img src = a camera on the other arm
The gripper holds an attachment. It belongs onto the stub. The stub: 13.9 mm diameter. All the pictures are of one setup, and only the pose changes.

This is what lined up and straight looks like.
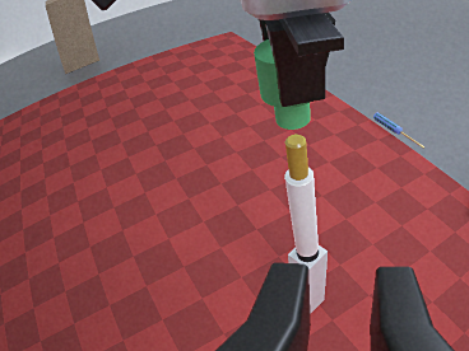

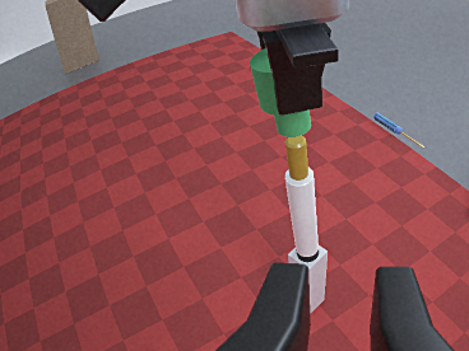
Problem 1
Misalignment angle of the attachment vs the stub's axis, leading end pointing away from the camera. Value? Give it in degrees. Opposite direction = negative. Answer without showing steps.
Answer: -1.8

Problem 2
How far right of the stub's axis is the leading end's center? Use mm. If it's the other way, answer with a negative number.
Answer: +0.1
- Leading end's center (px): [294, 126]
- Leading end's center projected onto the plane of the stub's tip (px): [295, 141]
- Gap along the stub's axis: 12.5 mm

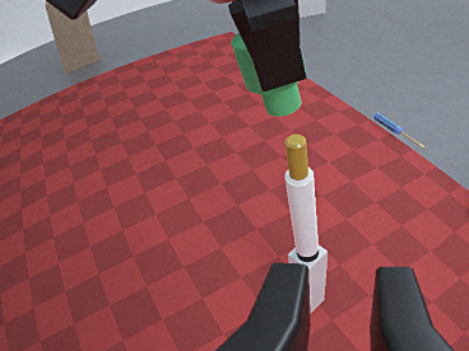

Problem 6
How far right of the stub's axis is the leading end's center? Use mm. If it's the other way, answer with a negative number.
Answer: -4.9
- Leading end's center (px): [283, 105]
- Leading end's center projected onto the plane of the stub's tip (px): [287, 140]
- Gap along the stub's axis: 27.6 mm
